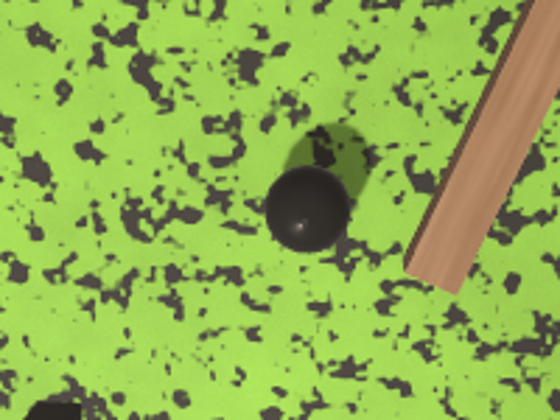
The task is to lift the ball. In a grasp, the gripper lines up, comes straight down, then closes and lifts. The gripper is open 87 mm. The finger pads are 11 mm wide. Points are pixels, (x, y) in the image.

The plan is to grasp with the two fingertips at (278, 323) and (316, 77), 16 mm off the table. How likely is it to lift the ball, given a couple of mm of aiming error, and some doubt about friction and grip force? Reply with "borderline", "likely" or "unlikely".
likely
